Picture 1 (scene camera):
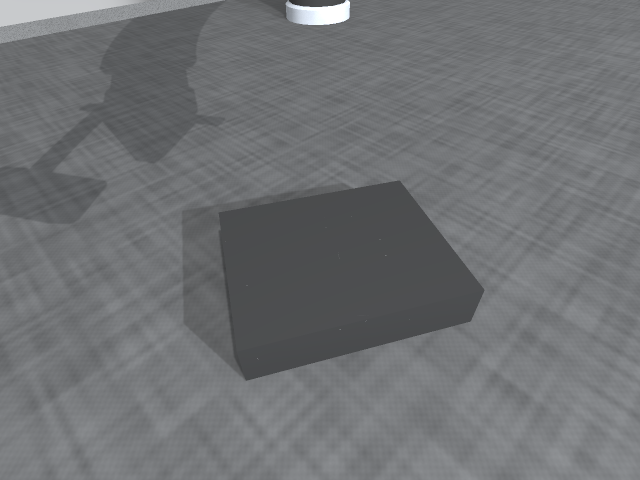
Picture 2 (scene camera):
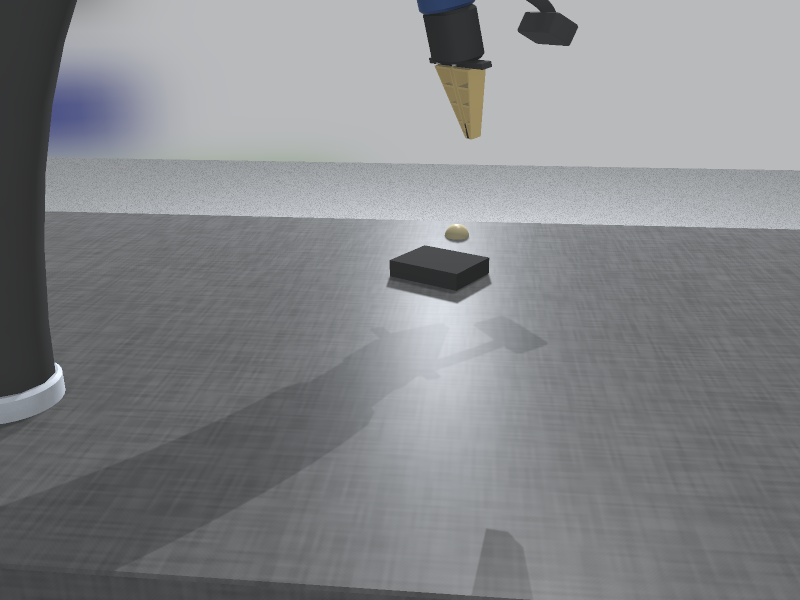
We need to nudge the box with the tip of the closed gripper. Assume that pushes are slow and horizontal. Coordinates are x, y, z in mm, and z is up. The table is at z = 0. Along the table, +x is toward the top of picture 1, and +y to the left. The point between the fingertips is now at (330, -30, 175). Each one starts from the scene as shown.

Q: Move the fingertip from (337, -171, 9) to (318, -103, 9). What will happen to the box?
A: It slides along with almost no turn.

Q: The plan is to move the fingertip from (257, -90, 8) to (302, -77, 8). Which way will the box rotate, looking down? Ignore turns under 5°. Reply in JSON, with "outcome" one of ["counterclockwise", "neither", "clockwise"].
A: {"outcome": "clockwise"}

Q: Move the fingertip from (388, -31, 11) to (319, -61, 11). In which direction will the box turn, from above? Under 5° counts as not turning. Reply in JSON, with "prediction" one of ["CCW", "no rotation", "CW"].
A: {"prediction": "CCW"}

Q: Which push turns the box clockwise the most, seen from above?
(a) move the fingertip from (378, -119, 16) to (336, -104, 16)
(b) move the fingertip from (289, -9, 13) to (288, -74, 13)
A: (a)

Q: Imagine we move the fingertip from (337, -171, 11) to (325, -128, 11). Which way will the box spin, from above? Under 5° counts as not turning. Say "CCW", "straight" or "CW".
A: straight

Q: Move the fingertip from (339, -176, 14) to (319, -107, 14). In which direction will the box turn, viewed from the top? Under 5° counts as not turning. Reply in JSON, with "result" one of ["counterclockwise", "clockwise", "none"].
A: {"result": "none"}
